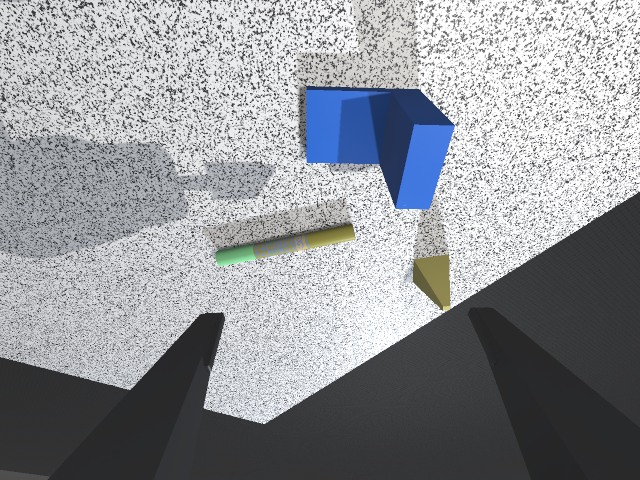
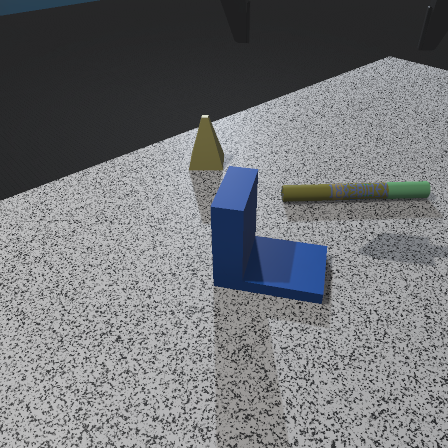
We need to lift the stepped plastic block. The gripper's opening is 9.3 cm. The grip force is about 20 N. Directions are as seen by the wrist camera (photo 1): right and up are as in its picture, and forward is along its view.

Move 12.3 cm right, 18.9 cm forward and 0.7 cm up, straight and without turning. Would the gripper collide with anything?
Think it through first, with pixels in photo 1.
Path of the gripper's tip: (346, 312) to (453, 260)
Height above the table: 16.9 cm to 2.1 cm
Nothing is in the way.
Answer: No.

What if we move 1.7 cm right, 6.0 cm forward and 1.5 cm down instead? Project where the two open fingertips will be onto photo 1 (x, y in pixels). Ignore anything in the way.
(286, 315) and (448, 312)

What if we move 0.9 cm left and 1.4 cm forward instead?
(214, 307) and (432, 302)
